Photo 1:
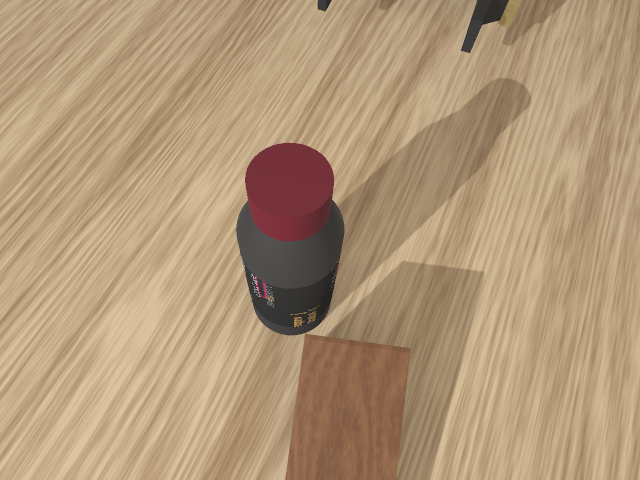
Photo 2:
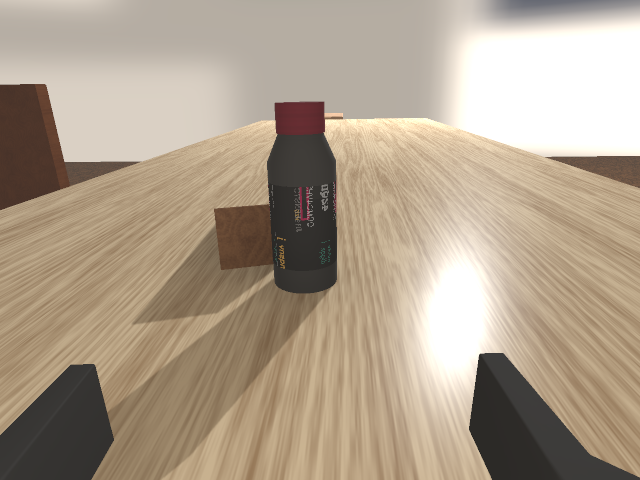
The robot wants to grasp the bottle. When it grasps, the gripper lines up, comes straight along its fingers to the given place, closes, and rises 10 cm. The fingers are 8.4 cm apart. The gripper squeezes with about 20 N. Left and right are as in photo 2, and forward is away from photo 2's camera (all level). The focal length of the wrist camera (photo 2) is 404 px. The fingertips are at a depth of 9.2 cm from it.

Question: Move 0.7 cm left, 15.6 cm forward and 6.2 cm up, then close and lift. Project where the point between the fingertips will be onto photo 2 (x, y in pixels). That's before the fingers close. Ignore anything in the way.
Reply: (292, 99)

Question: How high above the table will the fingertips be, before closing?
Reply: 11.1 cm

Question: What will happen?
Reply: It slips out as the fingers close.

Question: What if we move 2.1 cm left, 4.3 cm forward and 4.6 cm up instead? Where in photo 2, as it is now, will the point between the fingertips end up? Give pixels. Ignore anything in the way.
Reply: (220, 166)

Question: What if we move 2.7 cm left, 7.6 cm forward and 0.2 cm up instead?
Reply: (236, 261)

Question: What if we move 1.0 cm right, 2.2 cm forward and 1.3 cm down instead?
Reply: (333, 381)

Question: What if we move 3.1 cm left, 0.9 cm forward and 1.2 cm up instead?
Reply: (160, 333)

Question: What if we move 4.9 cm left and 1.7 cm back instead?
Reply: (25, 469)

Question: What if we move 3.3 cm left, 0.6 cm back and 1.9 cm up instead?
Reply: (118, 347)

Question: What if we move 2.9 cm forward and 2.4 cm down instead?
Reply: (300, 395)
